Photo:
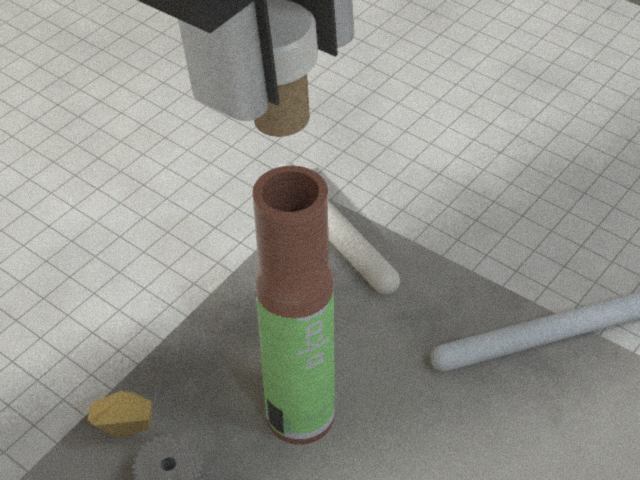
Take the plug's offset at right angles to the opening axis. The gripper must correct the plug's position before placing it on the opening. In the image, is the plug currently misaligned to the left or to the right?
To the left

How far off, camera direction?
1 mm too far from the camera.

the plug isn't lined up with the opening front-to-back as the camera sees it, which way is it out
back, away from the camera

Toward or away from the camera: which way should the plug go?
Toward the camera

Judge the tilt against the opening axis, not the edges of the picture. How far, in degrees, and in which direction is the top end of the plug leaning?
3° to the left

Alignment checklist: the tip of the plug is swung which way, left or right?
right

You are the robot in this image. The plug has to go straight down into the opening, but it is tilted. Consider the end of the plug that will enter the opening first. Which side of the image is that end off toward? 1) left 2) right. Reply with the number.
2
